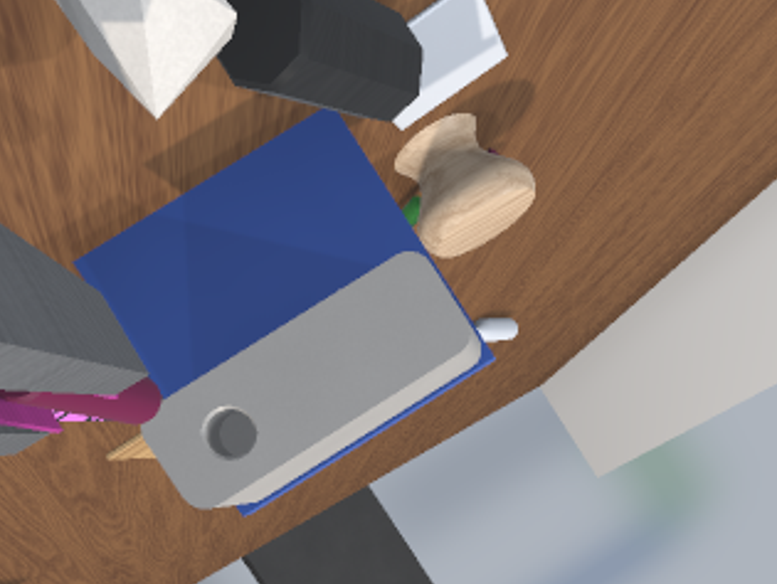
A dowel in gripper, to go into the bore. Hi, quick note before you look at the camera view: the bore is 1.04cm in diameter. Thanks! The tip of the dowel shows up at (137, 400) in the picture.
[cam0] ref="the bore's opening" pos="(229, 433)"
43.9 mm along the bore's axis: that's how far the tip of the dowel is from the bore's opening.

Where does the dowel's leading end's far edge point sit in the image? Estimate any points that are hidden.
(115, 397)

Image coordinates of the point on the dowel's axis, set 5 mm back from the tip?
(121, 396)

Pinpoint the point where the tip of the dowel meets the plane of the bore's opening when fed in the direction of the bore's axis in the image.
(238, 414)

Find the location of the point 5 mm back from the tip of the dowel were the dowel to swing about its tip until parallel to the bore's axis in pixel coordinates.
(121, 397)

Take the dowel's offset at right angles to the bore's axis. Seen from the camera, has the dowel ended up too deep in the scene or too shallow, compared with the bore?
Too shallow

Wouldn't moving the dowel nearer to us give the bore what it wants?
No

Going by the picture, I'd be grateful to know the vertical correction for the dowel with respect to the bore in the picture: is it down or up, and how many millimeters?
Down, 4 mm

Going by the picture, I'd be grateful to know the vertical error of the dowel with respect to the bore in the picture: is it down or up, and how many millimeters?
Up, 4 mm

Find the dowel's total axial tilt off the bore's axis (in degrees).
3°
